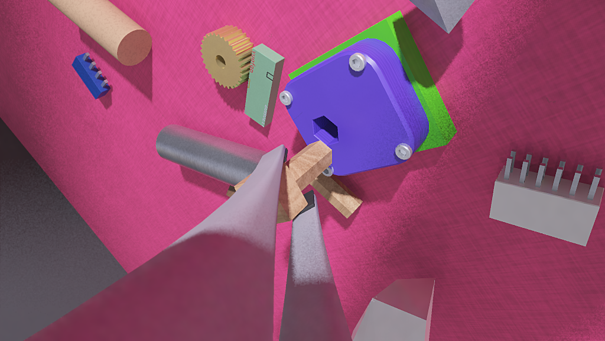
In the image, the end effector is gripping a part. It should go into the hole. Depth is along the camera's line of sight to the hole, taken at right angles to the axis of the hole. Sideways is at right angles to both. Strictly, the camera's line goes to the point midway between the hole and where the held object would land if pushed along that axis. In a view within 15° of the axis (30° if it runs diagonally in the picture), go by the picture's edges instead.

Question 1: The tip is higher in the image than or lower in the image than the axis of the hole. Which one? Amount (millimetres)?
lower, 6 mm
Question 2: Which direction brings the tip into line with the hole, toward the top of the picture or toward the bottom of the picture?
up
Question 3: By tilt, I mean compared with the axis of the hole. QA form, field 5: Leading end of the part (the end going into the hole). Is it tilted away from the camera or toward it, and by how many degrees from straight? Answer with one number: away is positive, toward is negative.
7°
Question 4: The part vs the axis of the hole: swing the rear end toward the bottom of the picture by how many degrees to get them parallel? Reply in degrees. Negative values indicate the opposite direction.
1
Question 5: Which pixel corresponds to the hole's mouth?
(325, 131)
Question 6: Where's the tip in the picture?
(320, 153)
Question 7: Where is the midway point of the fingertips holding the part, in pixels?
(289, 176)
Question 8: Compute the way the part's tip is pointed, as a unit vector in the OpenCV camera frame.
[0.55, -0.45, 0.70]
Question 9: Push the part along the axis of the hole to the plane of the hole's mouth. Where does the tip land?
(332, 143)
